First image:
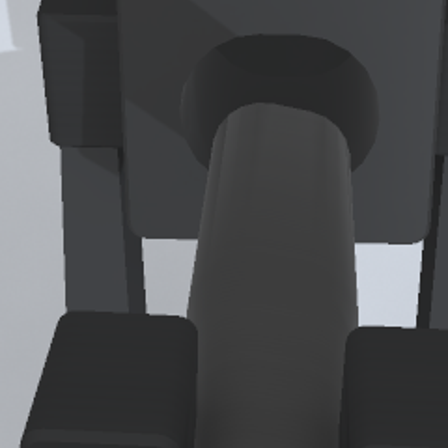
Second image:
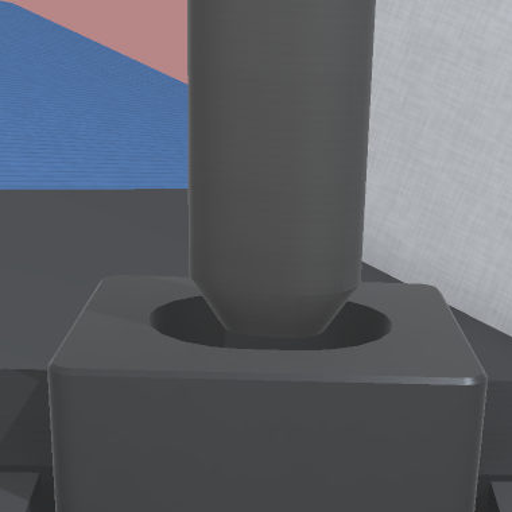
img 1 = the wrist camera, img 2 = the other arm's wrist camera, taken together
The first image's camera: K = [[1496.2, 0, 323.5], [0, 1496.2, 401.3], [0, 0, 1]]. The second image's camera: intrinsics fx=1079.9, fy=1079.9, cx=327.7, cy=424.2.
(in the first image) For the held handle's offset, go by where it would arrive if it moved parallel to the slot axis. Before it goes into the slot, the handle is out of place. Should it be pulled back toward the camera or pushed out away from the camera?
Pulled back
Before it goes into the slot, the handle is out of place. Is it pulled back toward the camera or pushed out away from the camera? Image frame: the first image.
Pushed out
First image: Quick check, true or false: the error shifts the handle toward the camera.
False
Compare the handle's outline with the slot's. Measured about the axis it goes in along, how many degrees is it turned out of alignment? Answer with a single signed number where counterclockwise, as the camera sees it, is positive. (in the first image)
-11.1 degrees
